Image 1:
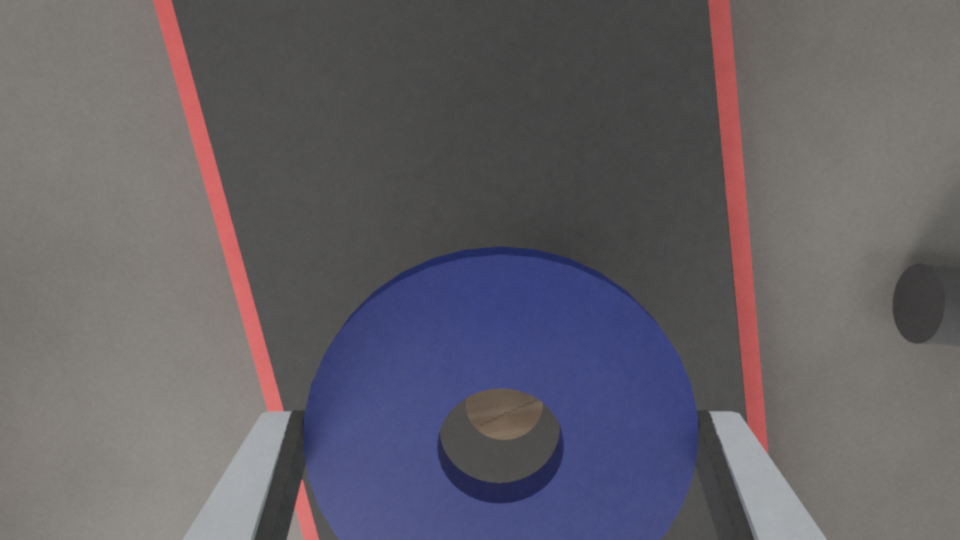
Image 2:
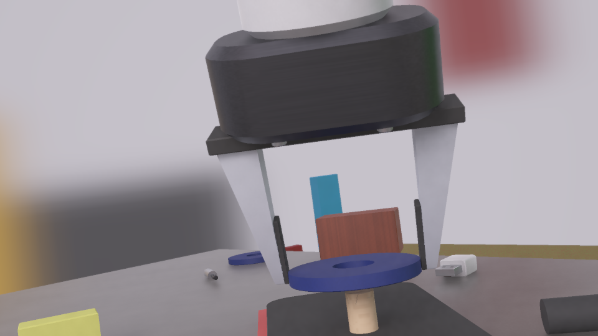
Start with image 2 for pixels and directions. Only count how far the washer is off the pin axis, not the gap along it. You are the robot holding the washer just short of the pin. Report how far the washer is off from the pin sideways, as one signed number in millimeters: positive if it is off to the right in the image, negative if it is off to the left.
-0.8 mm

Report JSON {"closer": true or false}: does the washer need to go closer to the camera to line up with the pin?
{"closer": false}
